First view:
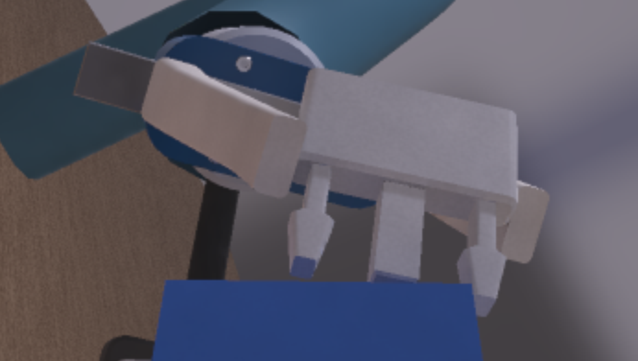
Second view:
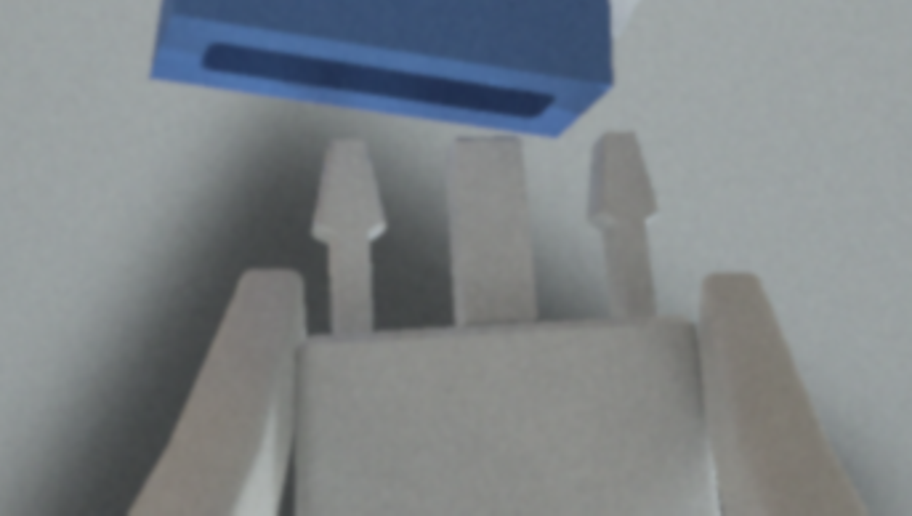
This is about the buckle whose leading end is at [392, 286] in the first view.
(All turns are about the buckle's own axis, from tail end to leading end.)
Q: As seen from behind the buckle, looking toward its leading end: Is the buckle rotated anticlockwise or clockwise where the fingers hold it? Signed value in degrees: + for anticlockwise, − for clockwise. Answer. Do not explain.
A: -11
